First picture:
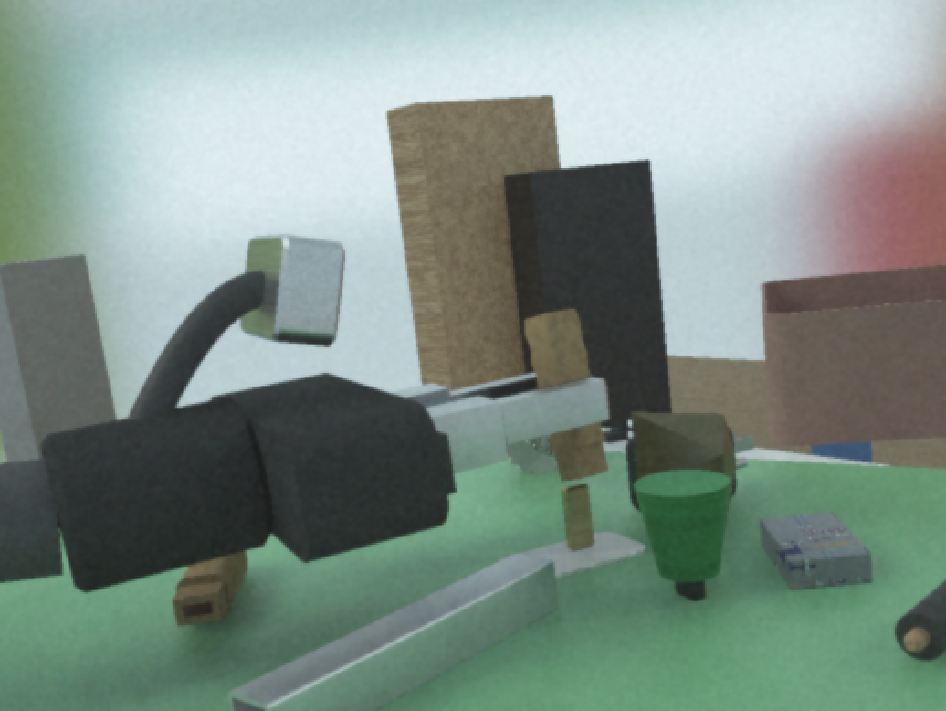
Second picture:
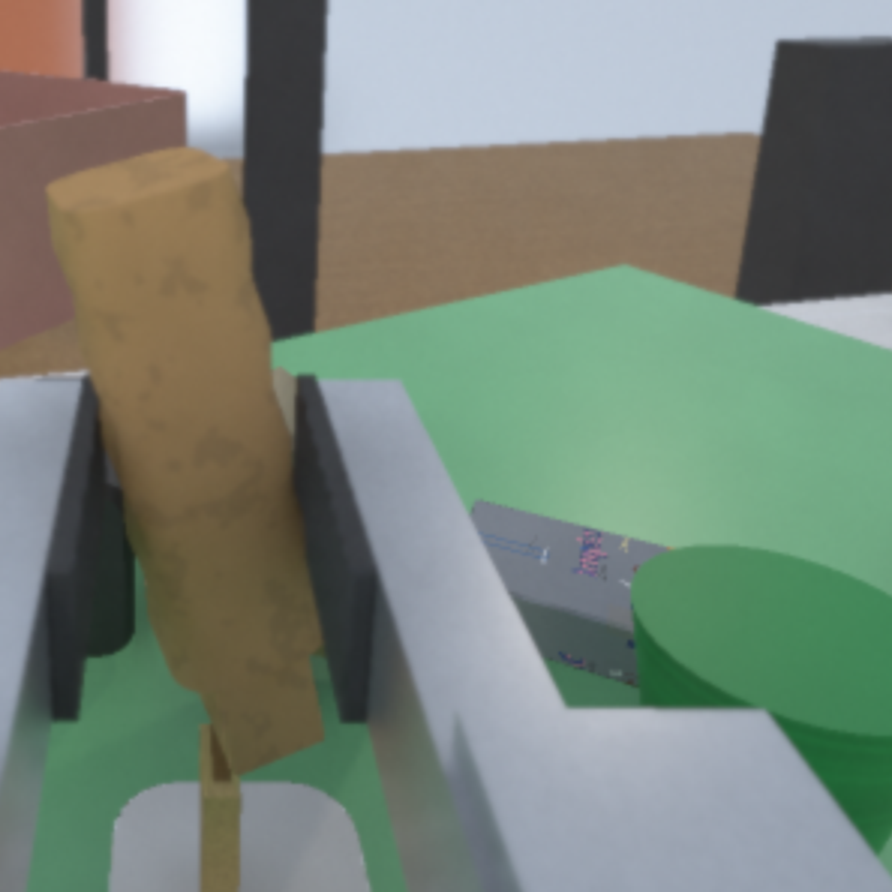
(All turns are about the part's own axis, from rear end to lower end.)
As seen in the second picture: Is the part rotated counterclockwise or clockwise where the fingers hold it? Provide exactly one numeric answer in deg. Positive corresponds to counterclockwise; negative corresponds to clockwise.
+16
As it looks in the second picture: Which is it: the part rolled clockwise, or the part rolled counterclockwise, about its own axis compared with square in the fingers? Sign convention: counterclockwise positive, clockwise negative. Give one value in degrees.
+16
